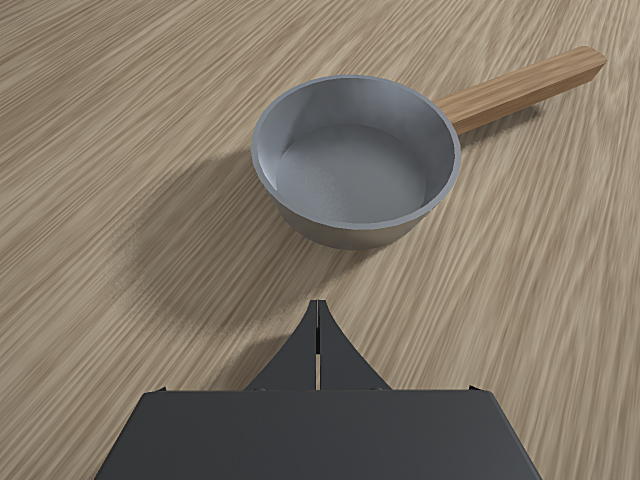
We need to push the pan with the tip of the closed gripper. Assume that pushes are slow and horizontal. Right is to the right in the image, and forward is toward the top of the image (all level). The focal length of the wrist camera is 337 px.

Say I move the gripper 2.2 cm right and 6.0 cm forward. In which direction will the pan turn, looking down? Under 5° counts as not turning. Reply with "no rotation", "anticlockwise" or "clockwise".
no rotation
